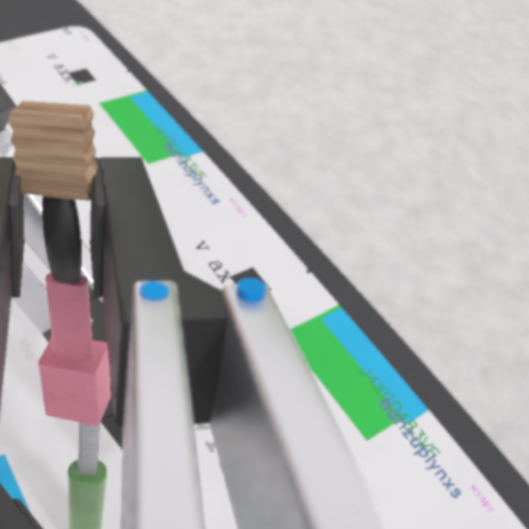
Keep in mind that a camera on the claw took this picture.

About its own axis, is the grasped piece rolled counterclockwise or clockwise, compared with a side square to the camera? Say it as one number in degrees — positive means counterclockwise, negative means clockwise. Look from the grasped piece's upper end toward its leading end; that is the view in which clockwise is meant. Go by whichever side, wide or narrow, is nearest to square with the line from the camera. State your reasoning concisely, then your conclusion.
Across its leading end, its midline runs from (52, 400) to (105, 411)
Square to the camera, that would run from (50, 408) to (106, 403)
So it's rolled about 22° clockwise
So: -22
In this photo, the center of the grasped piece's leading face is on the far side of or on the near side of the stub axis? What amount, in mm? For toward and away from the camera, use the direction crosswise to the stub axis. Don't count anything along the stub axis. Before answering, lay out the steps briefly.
Leading end at (78, 405), stub at (89, 423)
Gap along the axis ≈ 10.6 mm
Pushed straight on, it lands at (78, 423)
Its miss has a component of 0.8 px to the near side
Scale that way ≈ 3.05 px/mm
Offset = 0.8 / 3.05 = 0.3 mm
So: near side, 0.3 mm
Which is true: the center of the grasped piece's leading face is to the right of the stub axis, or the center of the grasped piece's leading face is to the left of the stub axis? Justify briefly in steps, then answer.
Leading end at (78, 405), stub at (89, 423)
Gap along the axis ≈ 10.6 mm
Pushed straight on, it lands at (78, 423)
Its miss has a component of 11.5 px left
Scale that way ≈ 3.57 px/mm
Offset = 11.5 / 3.57 = 3.2 mm
So: left
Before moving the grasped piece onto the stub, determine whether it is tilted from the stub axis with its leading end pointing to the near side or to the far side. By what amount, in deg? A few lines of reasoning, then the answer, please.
If it were straight, the grasped piece would be seen about 29° from end-on
It's seen about 43° from end-on
Its upper end leans 43 - 29 = 14° to the far side, so its leading end points to the near side
So: near side, 14°
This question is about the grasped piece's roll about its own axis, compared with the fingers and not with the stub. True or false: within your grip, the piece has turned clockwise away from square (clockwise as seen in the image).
True
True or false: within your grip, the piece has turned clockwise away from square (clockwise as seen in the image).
True
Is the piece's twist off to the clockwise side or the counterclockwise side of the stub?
clockwise
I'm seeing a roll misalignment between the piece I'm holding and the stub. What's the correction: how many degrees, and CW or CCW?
16° CCW
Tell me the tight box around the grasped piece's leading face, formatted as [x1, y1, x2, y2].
[44, 385, 111, 426]
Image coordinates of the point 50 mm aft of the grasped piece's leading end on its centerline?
(64, 257)
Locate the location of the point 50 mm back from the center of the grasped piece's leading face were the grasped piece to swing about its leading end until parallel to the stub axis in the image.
(79, 292)
